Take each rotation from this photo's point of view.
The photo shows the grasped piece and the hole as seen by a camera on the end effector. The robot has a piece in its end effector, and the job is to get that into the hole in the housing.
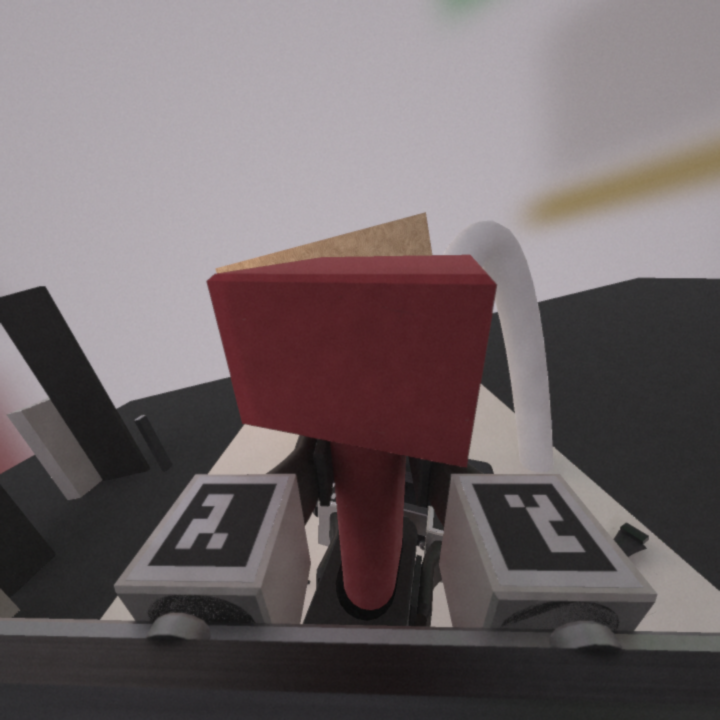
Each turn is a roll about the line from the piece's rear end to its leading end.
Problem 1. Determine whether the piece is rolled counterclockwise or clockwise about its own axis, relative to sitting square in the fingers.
clockwise

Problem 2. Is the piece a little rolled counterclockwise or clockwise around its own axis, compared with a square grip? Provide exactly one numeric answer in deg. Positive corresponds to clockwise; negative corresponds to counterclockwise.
15.9
